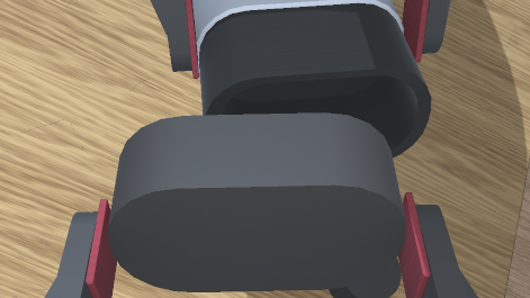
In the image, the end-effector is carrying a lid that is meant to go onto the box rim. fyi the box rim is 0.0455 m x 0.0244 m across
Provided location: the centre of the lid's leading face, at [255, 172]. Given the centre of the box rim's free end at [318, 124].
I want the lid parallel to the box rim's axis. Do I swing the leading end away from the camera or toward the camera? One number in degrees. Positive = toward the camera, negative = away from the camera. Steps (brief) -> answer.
If it were straight, the lid would be seen about 44° from end-on
It's seen about 46° from end-on
Its tail end leans 46 - 44 = 2° away from the camera, so its leading end points toward the camera
So: -2
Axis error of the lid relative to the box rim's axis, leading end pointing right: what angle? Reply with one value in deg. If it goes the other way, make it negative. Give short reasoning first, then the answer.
Leading end at [255, 172]
10 mm back along its center line: [256, 213]
If it were straight, that would be at [261, 211]
The difference has a component of 5.1 px left
At about 5.59 px/mm, that's 5.1 / 5.59 = 0.9 mm
Its tail end leans asin(0.9 / 10) = 5° that way, so its leading end points right
So: 5
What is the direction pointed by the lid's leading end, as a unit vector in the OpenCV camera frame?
[-0.02, -0.79, 0.62]
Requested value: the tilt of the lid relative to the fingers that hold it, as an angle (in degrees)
0°
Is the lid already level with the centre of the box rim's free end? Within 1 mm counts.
No
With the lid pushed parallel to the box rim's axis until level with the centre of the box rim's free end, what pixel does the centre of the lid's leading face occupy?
[250, 134]
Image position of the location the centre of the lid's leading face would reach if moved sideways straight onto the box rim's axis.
[327, 162]
